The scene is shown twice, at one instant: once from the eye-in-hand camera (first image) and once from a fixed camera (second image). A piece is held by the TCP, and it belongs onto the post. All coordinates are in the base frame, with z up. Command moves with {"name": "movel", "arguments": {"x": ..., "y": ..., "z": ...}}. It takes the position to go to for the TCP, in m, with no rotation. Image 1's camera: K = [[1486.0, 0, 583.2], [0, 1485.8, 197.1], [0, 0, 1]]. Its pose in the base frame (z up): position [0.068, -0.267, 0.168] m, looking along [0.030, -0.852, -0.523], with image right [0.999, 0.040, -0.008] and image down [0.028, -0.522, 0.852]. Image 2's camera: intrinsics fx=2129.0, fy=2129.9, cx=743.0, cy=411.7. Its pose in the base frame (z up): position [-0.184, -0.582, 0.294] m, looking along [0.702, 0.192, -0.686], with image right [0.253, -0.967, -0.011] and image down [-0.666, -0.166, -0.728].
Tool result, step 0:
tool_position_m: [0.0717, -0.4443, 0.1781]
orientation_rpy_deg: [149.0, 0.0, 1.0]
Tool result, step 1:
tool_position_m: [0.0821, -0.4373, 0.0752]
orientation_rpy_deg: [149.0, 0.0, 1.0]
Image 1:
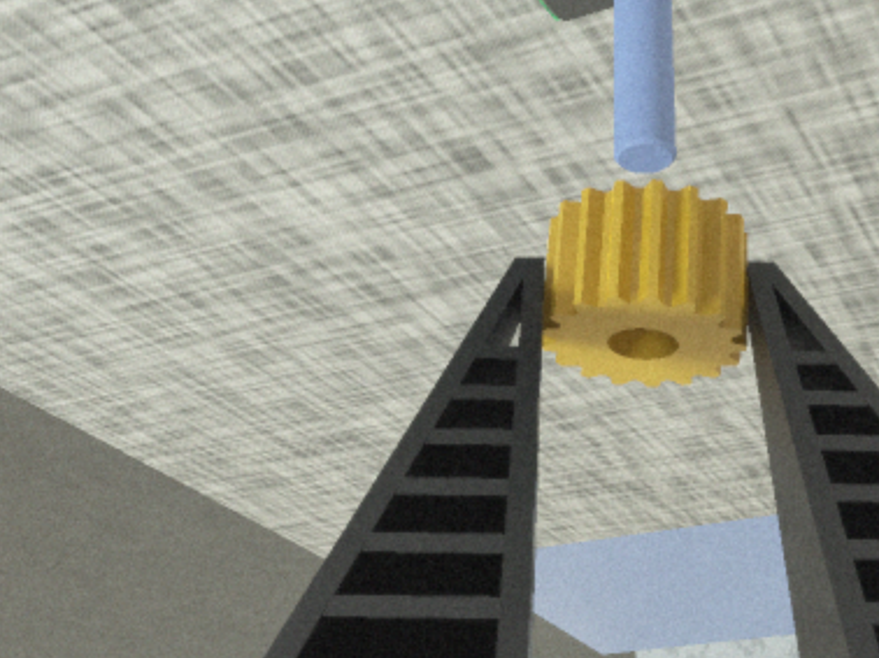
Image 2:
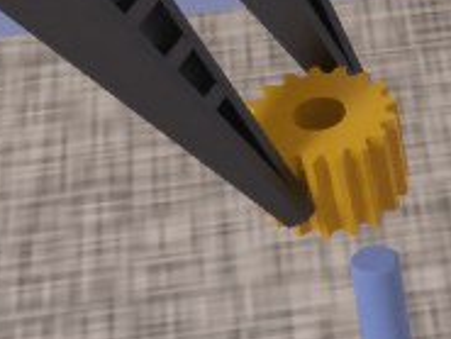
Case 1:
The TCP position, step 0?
[0.0717, -0.4443, 0.1781]
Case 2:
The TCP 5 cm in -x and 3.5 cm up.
{"name": "movel", "arguments": {"x": 0.0321, "y": -0.4373, "z": 0.1102}}
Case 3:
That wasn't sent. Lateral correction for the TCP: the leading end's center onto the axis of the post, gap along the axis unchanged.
{"name": "movel", "arguments": {"x": 0.0823, "y": -0.4425, "z": 0.0752}}
